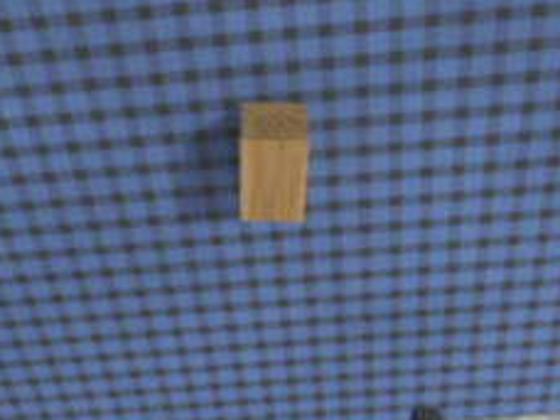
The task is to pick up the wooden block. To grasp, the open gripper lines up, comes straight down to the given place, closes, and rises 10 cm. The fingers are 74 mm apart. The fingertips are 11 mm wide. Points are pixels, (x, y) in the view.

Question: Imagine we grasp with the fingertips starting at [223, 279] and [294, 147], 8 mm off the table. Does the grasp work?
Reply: No.
